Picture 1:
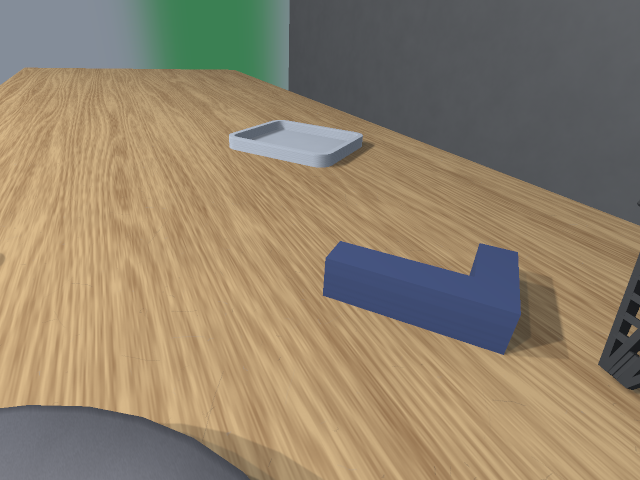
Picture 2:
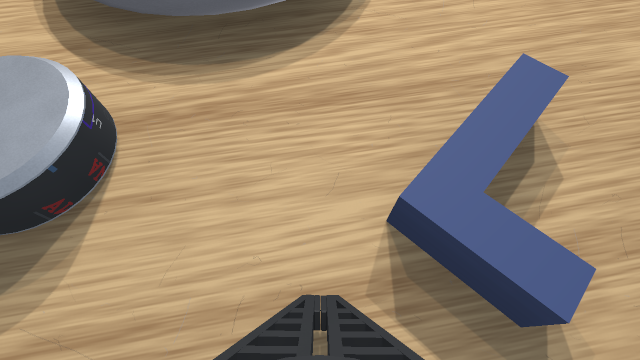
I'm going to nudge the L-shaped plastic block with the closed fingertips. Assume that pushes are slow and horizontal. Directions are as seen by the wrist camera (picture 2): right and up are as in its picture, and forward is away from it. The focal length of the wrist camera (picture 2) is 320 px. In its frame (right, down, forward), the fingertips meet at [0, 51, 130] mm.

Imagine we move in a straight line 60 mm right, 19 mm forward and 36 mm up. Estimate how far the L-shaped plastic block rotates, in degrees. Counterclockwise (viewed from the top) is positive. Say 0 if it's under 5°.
0

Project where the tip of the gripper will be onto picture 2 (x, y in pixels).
[450, 210]

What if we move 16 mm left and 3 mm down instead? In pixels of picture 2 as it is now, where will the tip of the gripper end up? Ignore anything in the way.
[280, 310]
